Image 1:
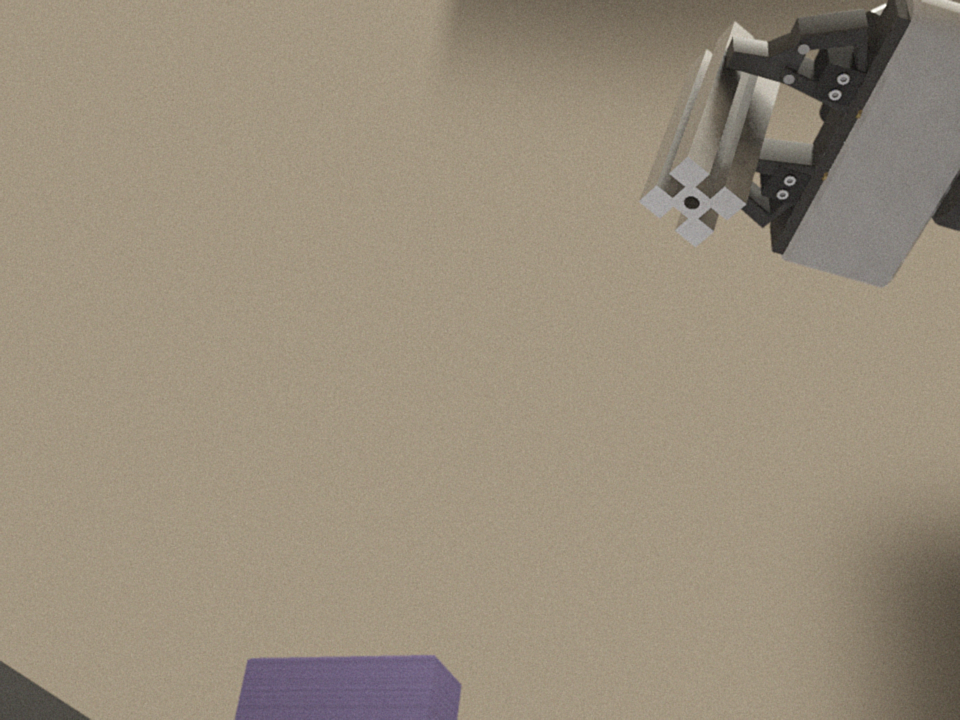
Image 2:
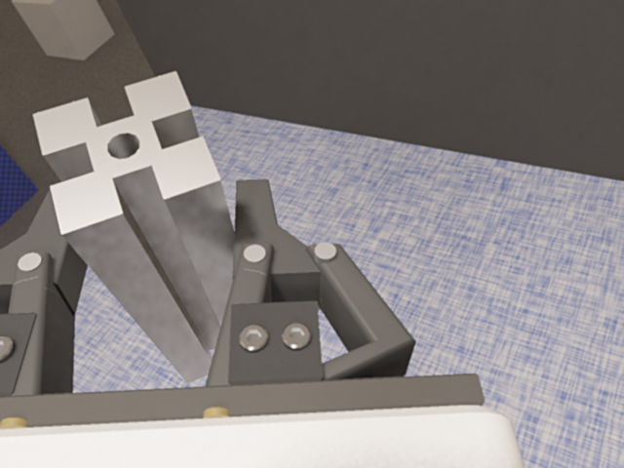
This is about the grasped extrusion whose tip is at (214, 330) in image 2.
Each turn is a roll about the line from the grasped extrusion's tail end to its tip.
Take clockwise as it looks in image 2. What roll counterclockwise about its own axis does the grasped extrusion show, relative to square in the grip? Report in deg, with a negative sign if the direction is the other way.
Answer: +20

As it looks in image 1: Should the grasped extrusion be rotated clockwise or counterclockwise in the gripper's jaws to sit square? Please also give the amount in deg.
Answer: Counterclockwise, 20°

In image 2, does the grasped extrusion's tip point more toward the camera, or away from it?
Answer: Away
